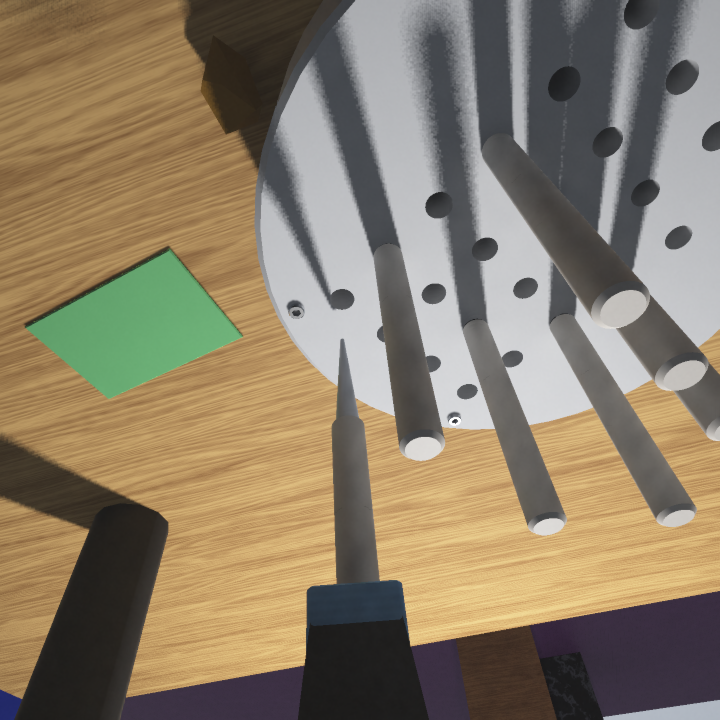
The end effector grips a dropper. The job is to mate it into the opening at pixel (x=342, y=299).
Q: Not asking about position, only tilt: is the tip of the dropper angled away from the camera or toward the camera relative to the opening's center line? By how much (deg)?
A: 0°
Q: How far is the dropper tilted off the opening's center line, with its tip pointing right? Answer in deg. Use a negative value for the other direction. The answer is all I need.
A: -1
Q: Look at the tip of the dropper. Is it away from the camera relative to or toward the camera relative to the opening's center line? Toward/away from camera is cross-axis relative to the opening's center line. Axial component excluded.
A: away
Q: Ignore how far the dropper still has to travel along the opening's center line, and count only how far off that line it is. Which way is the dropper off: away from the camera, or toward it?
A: away
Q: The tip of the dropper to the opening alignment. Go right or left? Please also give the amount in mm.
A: right, 0.4 mm
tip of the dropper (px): [342, 340]
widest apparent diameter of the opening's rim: 25 px
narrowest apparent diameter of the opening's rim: 21 px
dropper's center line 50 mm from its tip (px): [350, 459]
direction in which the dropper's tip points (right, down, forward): [-0.07, -0.63, 0.77]
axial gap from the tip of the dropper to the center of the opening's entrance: 7.6 mm
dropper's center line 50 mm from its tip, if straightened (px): [346, 459]
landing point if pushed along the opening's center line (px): [341, 326]
